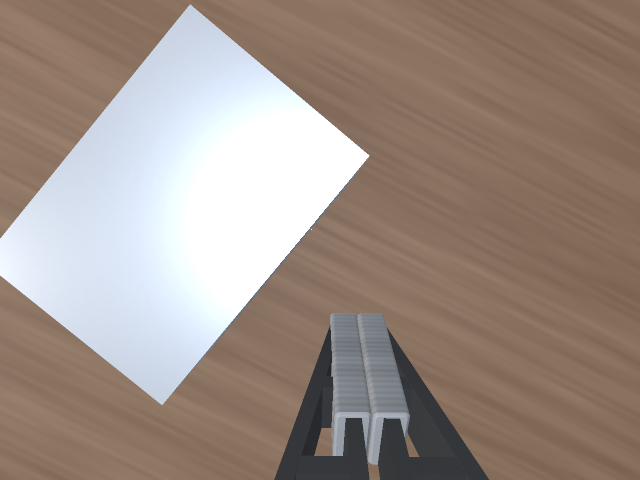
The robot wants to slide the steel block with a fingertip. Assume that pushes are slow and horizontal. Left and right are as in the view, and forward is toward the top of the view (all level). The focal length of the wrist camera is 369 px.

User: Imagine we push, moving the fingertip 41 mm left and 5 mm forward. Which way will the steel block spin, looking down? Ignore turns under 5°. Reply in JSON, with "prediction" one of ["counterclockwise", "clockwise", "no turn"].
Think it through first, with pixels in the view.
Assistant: The push goes from (355, 334) to (186, 312).
In the view, it goes mostly left.
The center of mass is at (214, 213). Projected to the push's height, it's at (202, 211).
The push's line passes below the center of mass.
Pushing left, below the center of mass, turns it clockwise.
Answer: {"prediction": "clockwise"}

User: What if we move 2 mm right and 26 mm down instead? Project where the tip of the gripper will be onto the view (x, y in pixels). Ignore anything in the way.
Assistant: (352, 309)

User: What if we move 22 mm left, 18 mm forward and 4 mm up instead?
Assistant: (262, 263)

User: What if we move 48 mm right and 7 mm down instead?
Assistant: (532, 326)

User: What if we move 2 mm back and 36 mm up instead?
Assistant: (381, 416)
